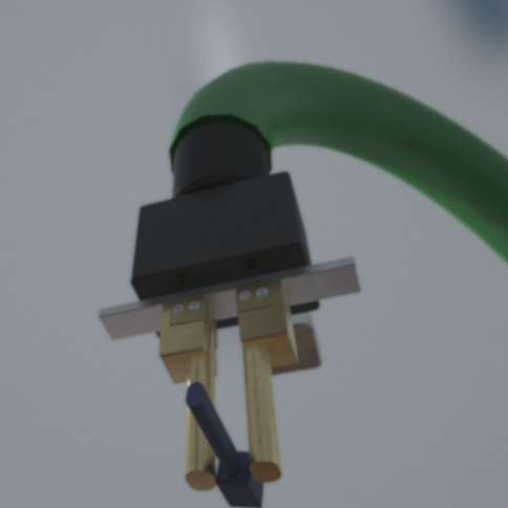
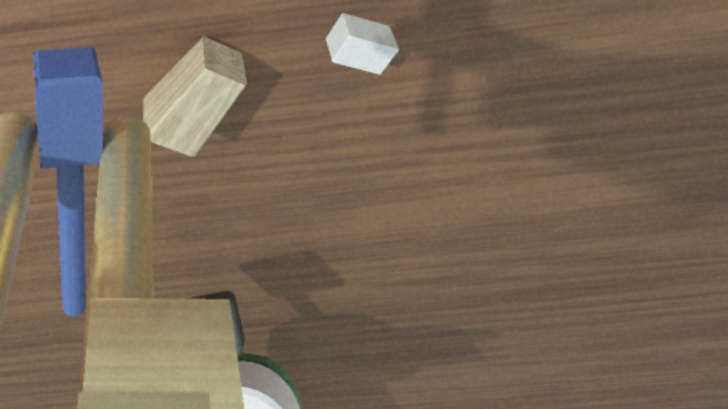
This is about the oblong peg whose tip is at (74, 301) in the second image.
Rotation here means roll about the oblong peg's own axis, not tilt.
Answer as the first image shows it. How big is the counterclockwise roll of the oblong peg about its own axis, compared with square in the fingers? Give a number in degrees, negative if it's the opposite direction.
-10
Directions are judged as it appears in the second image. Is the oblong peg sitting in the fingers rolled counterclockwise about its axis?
Yes
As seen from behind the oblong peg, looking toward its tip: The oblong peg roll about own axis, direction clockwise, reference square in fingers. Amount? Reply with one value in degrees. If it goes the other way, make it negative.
-10
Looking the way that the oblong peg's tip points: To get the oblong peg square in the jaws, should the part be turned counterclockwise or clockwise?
Clockwise
